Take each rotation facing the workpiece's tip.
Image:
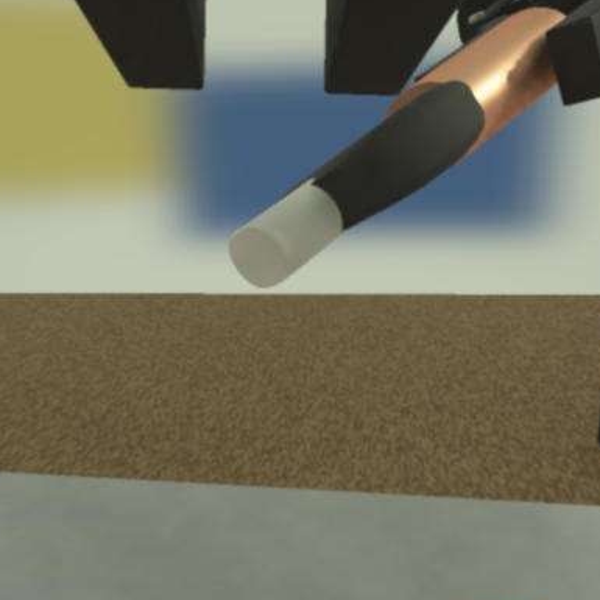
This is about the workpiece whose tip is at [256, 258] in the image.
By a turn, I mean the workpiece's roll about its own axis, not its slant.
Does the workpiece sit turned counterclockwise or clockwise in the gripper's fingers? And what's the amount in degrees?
Counterclockwise, 15°
